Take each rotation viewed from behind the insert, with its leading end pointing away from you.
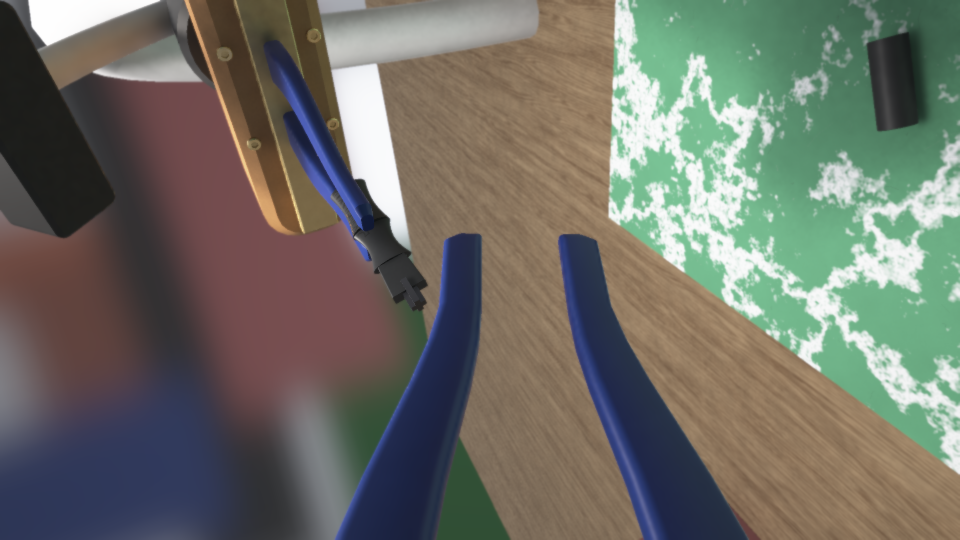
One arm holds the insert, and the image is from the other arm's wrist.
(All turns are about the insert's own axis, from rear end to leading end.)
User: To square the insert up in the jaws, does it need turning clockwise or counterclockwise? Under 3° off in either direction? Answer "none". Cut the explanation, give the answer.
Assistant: counterclockwise
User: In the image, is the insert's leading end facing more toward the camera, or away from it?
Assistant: toward
